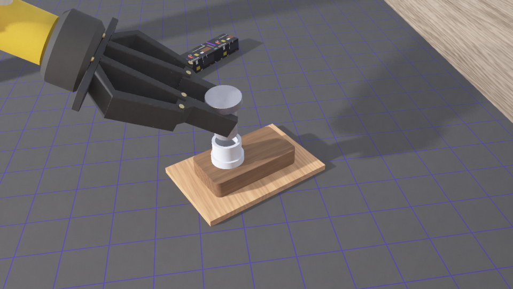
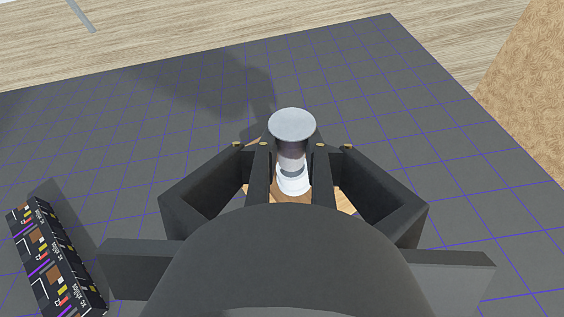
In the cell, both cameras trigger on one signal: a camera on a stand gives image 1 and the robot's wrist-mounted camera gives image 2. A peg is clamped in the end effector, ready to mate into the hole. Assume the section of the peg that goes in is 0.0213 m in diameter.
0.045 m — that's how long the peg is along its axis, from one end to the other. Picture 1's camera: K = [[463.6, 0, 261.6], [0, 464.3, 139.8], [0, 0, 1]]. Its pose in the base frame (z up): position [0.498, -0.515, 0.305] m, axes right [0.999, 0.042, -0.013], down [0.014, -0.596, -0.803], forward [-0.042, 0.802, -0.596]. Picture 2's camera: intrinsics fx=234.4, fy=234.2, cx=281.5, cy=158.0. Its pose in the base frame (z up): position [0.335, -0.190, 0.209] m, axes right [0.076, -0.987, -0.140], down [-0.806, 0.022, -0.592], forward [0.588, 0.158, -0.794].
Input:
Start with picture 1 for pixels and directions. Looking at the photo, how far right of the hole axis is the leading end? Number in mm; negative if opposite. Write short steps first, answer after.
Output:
Leading end at (226, 134), hole at (226, 139)
Gap along the axis ≈ 6.6 mm
Pushed straight in, it lands at (226, 139)
Its miss has a component of 0.0 px right
Scale that way ≈ 1.07 px/mm
Offset = 0.0 / 1.07 = 0.0 mm
Answer: 0.0

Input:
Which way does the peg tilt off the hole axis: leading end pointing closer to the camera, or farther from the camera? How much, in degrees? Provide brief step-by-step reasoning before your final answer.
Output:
If it were straight, the peg would be seen about 54° from end-on
It's seen about 47° from end-on
Its top leans 54 - 47 = 7° closer to the camera, so its leading end points farther from the camera
Answer: 7 degrees farther
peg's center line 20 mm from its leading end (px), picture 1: (224, 117)
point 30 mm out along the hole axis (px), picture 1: (224, 112)
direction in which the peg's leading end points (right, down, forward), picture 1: [0.00, 0.72, 0.69]
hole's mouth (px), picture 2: (292, 166)
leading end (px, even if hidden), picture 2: (291, 162)
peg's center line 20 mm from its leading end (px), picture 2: (291, 146)
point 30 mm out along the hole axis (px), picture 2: (287, 144)
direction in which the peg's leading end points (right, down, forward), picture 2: [0.02, 0.60, 0.80]
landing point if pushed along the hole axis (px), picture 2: (292, 166)
